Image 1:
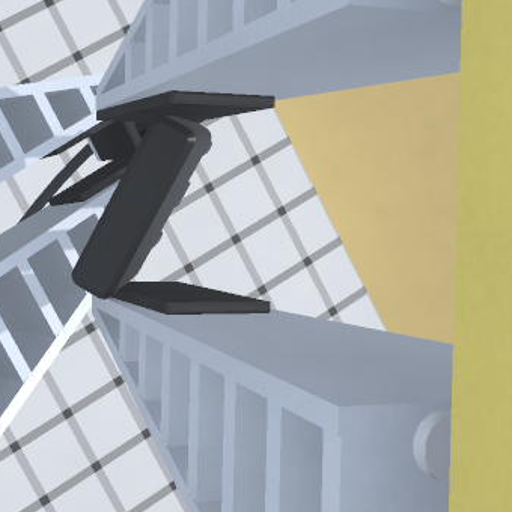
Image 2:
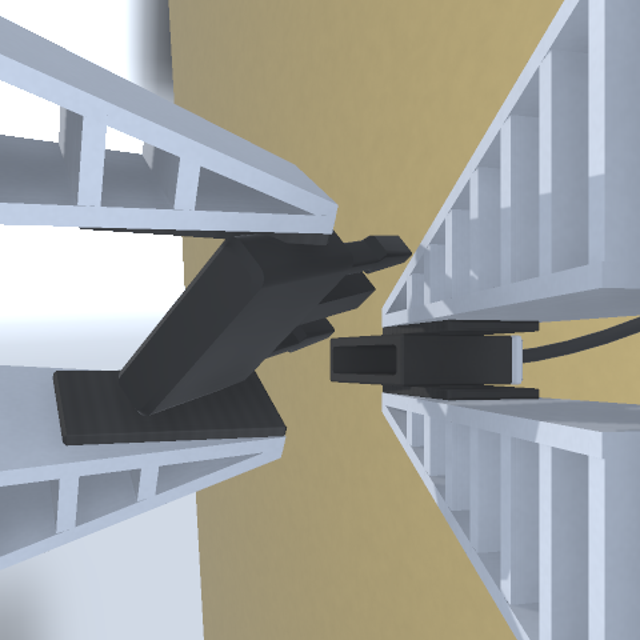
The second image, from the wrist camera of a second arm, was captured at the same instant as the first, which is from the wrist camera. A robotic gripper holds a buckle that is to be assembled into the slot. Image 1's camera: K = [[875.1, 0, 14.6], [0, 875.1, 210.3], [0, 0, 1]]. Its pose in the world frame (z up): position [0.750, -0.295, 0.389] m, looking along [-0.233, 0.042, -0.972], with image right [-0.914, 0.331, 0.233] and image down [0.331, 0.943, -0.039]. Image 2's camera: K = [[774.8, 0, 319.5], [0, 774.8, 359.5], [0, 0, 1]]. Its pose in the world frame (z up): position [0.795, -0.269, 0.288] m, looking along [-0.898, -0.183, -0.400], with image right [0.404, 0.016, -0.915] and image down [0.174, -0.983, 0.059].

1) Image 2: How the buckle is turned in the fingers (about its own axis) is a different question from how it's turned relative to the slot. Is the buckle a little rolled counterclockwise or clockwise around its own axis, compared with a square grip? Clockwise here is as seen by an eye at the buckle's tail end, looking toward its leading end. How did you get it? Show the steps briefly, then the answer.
Across its leading end, its midline runs from (353, 279) to (368, 298)
Square in the fingers, that would run from (350, 284) to (371, 293)
So it's rolled about 28° clockwise
Final answer: Clockwise
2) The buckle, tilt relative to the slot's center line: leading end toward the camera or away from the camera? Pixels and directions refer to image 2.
Away
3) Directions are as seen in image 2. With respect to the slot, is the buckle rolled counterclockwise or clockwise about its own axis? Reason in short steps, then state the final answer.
Across its leading end, its midline runs from (353, 279) to (368, 298)
Matched to the slot, that would run from (358, 276) to (362, 301)
So it's rolled about 33° counterclockwise
Final answer: Counterclockwise
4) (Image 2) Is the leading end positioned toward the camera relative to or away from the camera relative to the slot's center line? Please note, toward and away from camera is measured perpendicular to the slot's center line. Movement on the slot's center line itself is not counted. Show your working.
Image 2: leading end at (360, 288), slot at (362, 360)
Image 1: leading end at (175, 188), slot at (190, 103)
Let g be the gap along the axis, d the offset away from image 2's camera, and s the offset downward in image 2
s ≈ -12.6 mm
In image 2 it looks 0.2 mm out along the axis: 0.89 g + 0.46 d + 0.02 s = 0.2
In image 1 it looks -6.2 mm out along the axis: 0.45 g + 0.87 d - 0.2 s = -6.2
Solving: g = 7.8 mm, d = -14.0 mm
Final answer: Toward
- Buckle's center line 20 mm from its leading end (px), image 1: (158, 196)
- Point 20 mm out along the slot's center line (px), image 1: (239, 92)
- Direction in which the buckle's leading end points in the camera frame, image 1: [0.33, -0.10, 0.94]
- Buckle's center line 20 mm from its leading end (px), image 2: (292, 305)
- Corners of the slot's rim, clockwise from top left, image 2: (332, 346), (396, 344), (396, 375), (332, 373)
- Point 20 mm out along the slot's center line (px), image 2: (262, 360)
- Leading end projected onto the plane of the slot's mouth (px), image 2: (401, 290)
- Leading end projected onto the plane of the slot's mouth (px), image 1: (159, 189)
